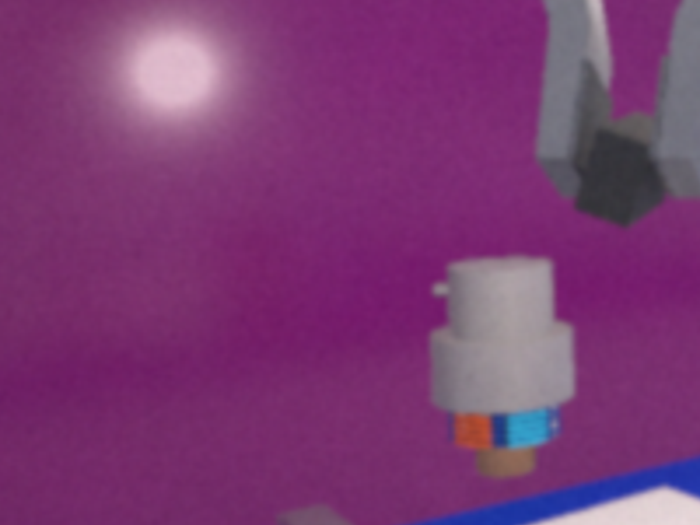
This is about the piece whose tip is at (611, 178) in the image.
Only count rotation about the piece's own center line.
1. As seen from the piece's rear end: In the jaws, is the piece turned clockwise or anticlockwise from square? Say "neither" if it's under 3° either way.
anticlockwise
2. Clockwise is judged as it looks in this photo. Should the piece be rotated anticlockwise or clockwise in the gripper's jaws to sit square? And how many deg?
20° anticlockwise
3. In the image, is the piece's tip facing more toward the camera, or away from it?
toward
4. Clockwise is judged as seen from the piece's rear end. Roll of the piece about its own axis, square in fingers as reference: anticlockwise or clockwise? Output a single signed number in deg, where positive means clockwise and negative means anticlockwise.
-20
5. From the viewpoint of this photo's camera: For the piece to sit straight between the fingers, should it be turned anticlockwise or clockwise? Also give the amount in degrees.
20° anticlockwise
